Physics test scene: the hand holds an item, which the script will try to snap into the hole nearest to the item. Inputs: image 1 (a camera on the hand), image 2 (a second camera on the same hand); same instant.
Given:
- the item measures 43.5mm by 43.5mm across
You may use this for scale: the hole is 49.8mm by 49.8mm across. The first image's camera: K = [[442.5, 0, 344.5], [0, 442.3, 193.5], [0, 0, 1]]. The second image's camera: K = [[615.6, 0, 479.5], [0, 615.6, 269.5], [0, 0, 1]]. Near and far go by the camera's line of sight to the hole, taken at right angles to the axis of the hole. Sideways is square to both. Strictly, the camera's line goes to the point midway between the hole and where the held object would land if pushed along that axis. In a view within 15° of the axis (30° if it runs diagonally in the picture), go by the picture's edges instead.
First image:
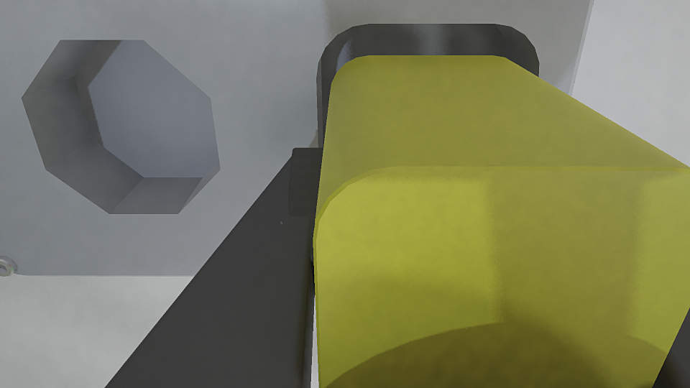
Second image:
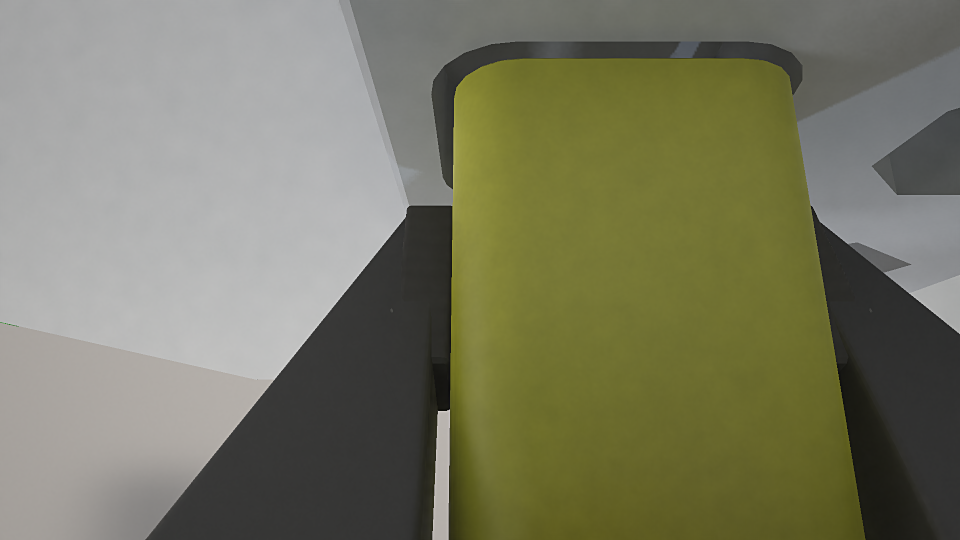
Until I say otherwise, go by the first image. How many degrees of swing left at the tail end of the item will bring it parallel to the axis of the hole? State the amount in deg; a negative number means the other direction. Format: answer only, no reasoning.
-0.2

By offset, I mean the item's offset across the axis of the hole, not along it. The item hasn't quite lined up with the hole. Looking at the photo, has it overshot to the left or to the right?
It has overshot to the left.

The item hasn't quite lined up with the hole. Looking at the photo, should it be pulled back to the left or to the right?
It should be pulled back to the right.

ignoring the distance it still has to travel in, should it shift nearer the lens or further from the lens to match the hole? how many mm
nearer the lens, 3 mm

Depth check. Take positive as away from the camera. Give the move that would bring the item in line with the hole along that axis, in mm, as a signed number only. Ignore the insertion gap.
-3

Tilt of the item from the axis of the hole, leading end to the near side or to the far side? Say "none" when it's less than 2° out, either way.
none
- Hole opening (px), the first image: (422, 135)
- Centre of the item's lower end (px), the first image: (422, 149)
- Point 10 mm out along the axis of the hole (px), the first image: (429, 150)
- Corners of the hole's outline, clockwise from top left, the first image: (314, 23), (549, 23), (509, 224), (320, 224)
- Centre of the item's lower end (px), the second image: (599, 144)
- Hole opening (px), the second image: (595, 141)
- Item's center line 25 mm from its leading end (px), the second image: (609, 303)
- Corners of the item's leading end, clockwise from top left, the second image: (451, 56), (816, 56), (694, 199), (461, 199)
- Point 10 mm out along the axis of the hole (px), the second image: (598, 199)
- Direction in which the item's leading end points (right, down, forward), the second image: [0.00, -0.96, 0.28]
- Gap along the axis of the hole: 2 mm
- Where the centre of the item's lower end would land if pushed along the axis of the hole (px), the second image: (599, 132)
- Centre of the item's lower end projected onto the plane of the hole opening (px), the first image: (421, 146)
